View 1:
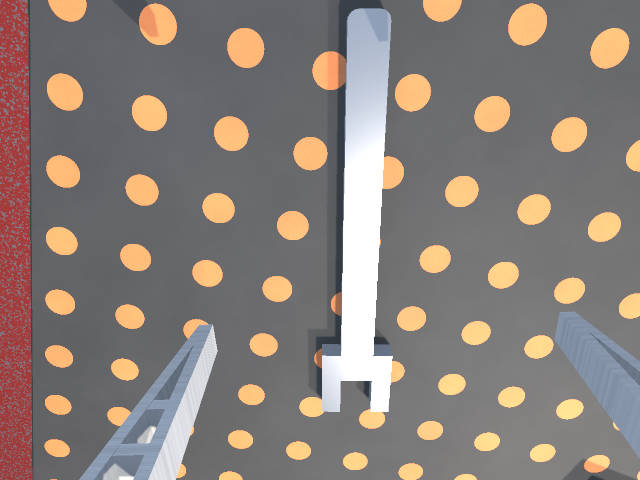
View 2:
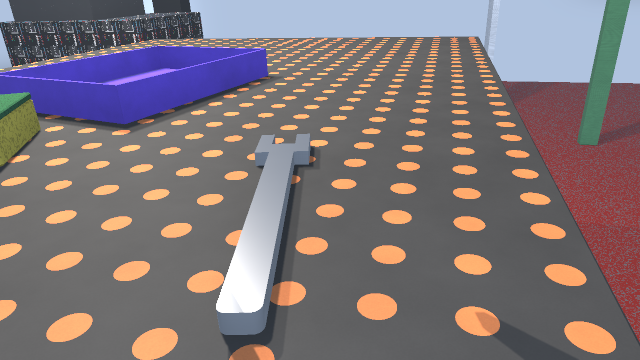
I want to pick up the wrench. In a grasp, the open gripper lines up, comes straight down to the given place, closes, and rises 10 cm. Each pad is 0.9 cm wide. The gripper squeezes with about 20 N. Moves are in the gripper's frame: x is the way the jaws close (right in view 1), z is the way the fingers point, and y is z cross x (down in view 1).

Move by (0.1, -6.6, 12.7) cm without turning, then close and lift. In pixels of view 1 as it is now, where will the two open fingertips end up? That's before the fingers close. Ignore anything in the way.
(256, 58) and (454, 47)

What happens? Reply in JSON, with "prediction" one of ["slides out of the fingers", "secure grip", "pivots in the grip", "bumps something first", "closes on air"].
{"prediction": "pivots in the grip"}

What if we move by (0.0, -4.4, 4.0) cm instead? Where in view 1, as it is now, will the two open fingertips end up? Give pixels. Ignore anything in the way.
(223, 146) and (520, 131)

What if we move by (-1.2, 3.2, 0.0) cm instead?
(192, 426) and (500, 417)

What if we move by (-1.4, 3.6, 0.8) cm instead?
(192, 417) and (481, 408)

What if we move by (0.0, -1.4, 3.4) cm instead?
(231, 240) and (516, 228)

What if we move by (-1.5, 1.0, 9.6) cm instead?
(230, 234) and (426, 226)

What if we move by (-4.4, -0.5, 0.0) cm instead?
(50, 328) and (390, 316)
